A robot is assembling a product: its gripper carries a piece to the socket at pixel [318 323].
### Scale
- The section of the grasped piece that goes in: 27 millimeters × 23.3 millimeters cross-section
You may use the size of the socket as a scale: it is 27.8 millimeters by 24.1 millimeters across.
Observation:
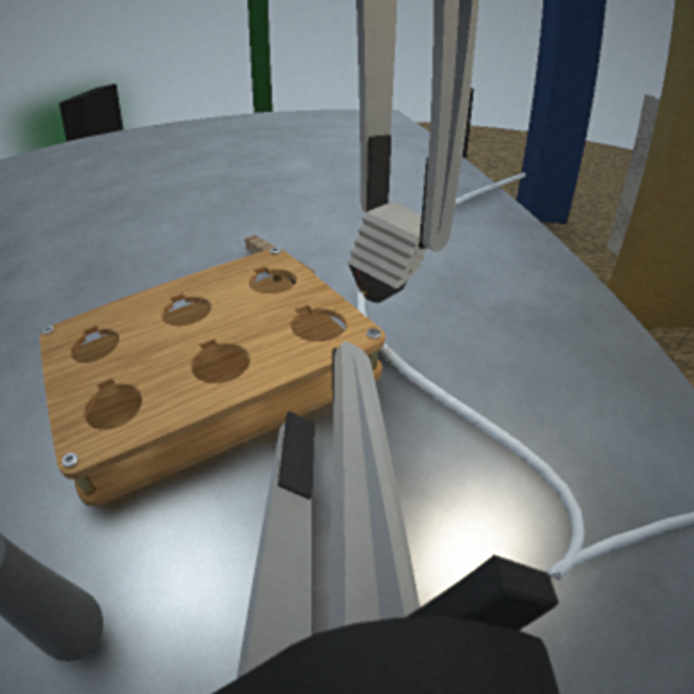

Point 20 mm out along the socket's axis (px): [317, 284]
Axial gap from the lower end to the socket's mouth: 2.6 mm
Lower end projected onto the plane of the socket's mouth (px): [372, 301]
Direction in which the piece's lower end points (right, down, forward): [-0.28, 0.75, 0.60]
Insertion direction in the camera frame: [0.01, 0.75, 0.67]
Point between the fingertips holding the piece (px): [402, 230]

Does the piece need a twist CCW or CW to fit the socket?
It needs a 28.9° twist CW.

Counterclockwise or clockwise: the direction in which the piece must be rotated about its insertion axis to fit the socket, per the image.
clockwise
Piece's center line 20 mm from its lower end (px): [387, 259]
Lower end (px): [372, 297]

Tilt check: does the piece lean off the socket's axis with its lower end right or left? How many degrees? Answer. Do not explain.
16.7° left

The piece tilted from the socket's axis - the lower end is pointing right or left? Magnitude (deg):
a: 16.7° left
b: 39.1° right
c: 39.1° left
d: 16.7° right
a

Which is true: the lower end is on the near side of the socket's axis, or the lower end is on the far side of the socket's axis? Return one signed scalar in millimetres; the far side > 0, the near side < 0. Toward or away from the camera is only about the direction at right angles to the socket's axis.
18.2

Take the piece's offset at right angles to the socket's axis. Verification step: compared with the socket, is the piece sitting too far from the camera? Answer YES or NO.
YES

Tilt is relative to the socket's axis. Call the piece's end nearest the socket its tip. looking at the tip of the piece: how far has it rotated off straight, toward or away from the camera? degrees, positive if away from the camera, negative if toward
-3.9°

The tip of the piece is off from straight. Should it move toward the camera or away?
away
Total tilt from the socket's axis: 17.1°
